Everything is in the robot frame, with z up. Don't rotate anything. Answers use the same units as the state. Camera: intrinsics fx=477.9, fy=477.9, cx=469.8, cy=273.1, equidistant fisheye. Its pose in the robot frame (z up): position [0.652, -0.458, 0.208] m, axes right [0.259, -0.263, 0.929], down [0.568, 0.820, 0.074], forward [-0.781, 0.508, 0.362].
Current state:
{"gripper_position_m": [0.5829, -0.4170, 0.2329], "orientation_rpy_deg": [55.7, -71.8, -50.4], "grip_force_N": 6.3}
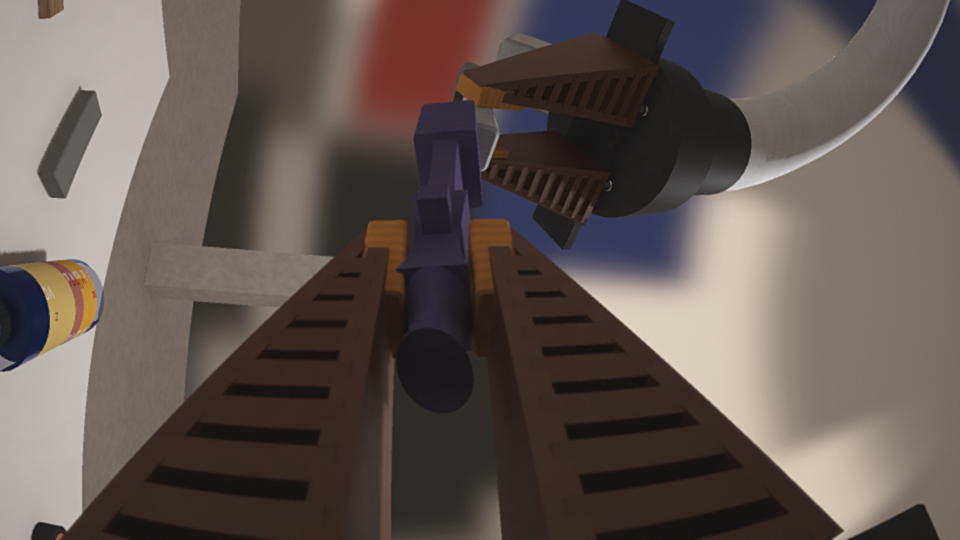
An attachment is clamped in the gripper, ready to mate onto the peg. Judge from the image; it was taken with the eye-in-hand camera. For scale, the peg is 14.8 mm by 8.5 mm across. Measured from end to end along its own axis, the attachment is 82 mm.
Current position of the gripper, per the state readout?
[0.5829, -0.4170, 0.2329]

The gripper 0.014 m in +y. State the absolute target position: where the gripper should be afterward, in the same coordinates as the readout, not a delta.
[0.5829, -0.4030, 0.2329]

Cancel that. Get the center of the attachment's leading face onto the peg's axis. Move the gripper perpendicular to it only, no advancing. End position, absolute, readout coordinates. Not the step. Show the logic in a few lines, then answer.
Now at [0.5829, -0.4170, 0.2329]
Move by [0.0014, 0.0021, 0.0084]
x: 0.5829 + 0.0014 = 0.5843
y: -0.4170 + 0.0021 = -0.4149
z: 0.2329 + 0.0084 = 0.2413
=> [0.5843, -0.4149, 0.2413]
